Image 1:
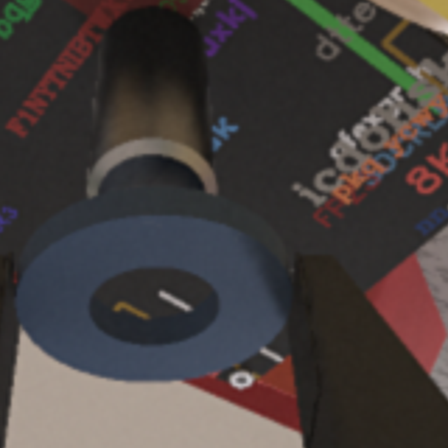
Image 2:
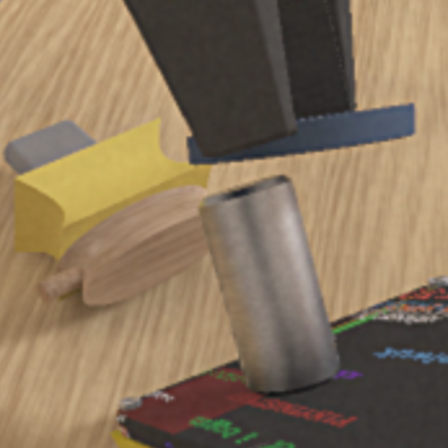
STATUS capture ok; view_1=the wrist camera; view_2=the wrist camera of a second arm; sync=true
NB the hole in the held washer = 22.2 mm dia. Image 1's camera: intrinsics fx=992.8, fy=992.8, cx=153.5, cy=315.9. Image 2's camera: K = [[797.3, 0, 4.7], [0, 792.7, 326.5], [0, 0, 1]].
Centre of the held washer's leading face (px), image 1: (153, 279)
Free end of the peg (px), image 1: (152, 199)
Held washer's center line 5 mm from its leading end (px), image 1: (154, 302)
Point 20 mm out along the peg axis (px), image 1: (152, 279)
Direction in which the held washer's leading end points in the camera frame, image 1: [-0.03, -0.80, 0.59]
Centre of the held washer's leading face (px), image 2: (297, 149)
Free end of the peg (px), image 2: (242, 186)
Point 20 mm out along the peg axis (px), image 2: (219, 101)
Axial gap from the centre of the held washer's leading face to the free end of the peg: 4.5 mm
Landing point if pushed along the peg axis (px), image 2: (302, 169)
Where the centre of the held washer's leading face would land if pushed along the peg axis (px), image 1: (153, 262)
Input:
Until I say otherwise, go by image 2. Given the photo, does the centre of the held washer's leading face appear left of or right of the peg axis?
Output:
Right
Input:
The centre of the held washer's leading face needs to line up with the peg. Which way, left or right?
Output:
Left
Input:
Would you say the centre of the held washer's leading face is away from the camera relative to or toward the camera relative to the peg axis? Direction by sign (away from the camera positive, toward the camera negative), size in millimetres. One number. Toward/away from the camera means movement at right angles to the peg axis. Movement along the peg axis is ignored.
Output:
-4.0
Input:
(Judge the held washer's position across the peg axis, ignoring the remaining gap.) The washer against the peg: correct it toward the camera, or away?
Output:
away
